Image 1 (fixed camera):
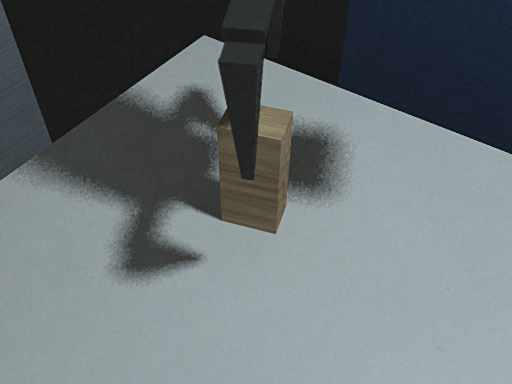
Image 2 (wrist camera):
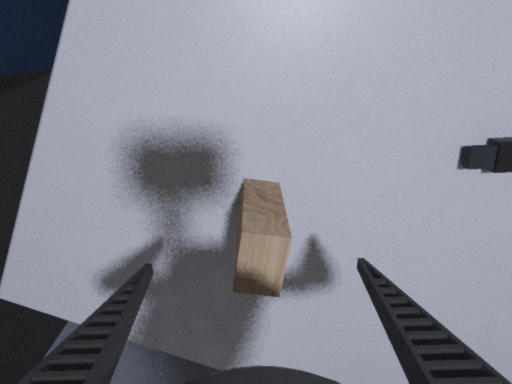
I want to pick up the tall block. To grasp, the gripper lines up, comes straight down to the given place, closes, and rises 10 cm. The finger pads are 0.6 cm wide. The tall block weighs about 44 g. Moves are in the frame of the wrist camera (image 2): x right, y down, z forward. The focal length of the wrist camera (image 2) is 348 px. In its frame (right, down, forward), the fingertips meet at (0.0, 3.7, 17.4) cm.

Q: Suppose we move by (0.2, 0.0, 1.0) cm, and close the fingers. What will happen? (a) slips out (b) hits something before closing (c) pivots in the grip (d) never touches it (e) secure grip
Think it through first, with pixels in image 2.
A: Open fingertips: (163, 264) and (356, 259)
Their height above the table: 7.5 cm
Way in: clear.
The fingers overlap it by 0.5 cm from their tips.
Width at the pads: 2.6 cm
Once gripped, the pads press on it about 10° from head-on.
Weight: about 44 g
Center of mass: (259, 229), 0.2 cm horizontally from the middle of where it's gripped
The pads can hold that.
Answer: e

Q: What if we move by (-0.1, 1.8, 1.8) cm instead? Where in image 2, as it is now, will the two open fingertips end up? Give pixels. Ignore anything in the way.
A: (160, 293) and (346, 289)

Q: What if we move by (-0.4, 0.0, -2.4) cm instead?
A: (127, 280) and (365, 274)

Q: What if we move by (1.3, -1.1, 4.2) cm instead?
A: (193, 236) and (358, 232)

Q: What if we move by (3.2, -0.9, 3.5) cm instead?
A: (223, 241) and (393, 236)
